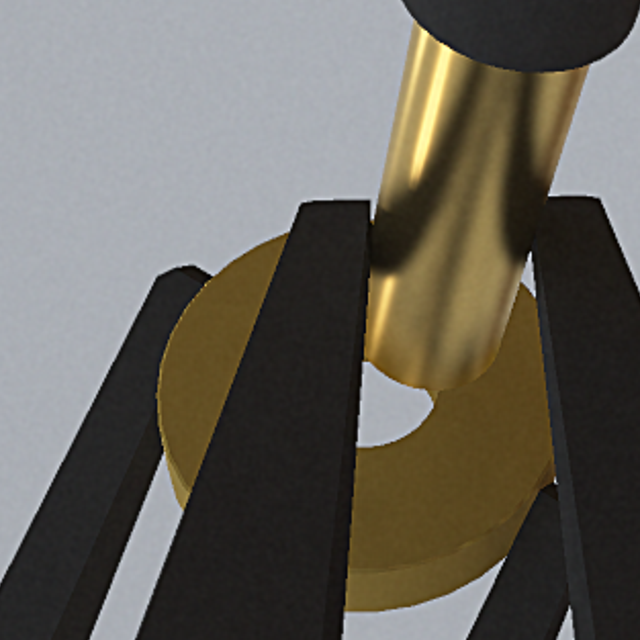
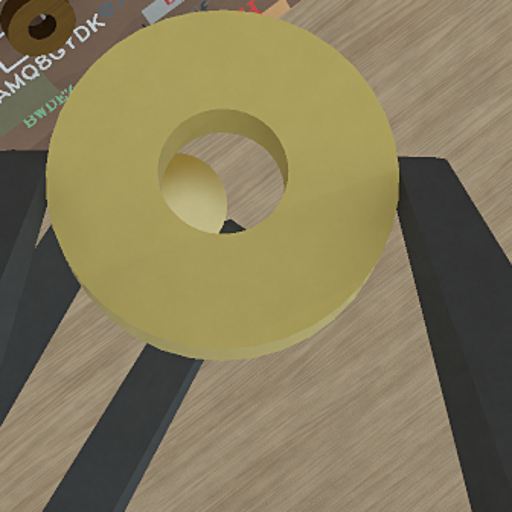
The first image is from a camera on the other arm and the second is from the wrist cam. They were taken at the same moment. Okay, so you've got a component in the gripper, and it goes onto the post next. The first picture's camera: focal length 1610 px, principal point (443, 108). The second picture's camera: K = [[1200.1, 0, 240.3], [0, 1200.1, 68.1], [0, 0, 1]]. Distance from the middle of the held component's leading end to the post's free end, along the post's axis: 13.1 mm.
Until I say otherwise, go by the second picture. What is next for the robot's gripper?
Tilt the component's back end 5.5 degrees to the right and 5.0 degrees toward the bottom of the picture, pivoting on its leading end. Shift the component 5.0 mm to the left and 0.8 mm toward the top of the picture. Then guide it straight on.
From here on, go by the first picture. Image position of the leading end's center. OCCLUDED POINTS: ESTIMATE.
(363, 379)
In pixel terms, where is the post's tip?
(427, 326)
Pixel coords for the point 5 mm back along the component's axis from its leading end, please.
(364, 406)
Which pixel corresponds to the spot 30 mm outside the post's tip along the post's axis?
(386, 486)
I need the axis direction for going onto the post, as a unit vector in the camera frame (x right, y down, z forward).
[0.15, -0.67, -0.73]
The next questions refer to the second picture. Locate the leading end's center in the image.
(222, 191)
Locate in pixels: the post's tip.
(175, 203)
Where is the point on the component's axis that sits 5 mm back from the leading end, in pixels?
(222, 179)
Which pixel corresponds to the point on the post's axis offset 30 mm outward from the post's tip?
(193, 152)
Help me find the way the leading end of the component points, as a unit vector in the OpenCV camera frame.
[-0.02, 0.38, 0.93]
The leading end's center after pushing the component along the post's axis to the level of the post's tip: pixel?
(212, 210)
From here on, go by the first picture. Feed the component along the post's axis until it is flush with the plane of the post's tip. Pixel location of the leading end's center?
(380, 303)
